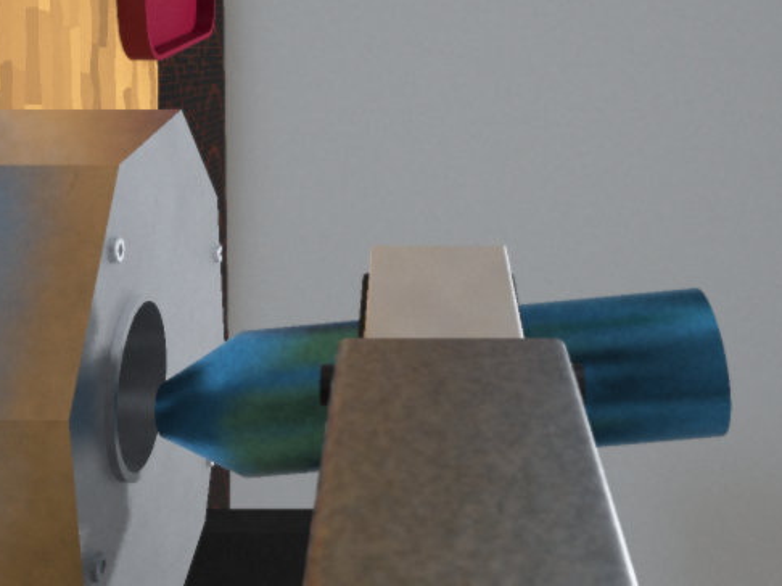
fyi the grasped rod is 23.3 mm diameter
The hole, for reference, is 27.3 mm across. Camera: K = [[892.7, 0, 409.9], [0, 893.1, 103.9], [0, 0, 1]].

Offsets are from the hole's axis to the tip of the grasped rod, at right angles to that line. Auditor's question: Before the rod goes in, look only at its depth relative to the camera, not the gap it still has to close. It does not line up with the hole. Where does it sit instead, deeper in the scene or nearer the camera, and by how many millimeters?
Deeper in the scene, 2 mm

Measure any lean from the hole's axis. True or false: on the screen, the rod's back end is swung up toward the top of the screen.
True

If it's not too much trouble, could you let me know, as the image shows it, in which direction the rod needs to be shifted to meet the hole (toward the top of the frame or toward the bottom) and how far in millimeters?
Toward the top of the frame, 4 mm

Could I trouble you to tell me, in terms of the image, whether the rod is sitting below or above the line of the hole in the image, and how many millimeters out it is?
Below, 4 mm

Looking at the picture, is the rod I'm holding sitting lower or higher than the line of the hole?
lower

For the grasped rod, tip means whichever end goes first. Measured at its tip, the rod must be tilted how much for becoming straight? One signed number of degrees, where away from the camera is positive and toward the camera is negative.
-4°

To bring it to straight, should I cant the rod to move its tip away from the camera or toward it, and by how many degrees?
Tip toward the camera, 4°

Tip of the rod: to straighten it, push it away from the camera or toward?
Toward
